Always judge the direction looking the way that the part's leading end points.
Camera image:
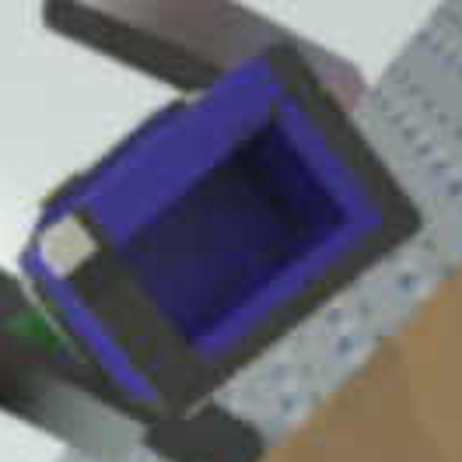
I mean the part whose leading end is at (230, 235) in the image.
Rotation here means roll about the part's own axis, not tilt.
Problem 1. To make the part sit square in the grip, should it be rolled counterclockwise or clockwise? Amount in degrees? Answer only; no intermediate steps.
clockwise, 20 degrees
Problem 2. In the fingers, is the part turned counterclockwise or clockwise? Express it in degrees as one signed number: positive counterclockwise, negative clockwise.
20
